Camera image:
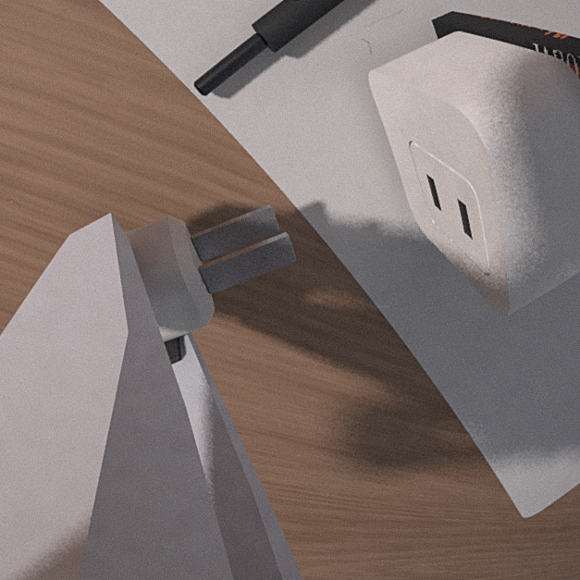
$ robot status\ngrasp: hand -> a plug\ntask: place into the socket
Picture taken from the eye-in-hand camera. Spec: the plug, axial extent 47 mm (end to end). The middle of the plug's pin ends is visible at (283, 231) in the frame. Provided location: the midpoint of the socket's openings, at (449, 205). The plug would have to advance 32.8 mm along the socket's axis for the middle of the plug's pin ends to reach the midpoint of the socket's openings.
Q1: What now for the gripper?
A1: Tilt the plug's back end 4° toward the bottom of the picture and 4° to the far side, pivoting on its leading end. Twist it 2° counterclockwise, as seen from its back end. Shift the plug 10.3 mm toward the bottom of the picture and 5.5 mm to the near side. Then guide it straight in.
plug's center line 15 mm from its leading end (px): (216, 257)
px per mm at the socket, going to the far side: 1.6
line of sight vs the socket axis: 71°
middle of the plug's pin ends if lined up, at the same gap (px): (306, 277)
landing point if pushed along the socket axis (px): (419, 163)
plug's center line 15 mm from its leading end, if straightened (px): (218, 262)
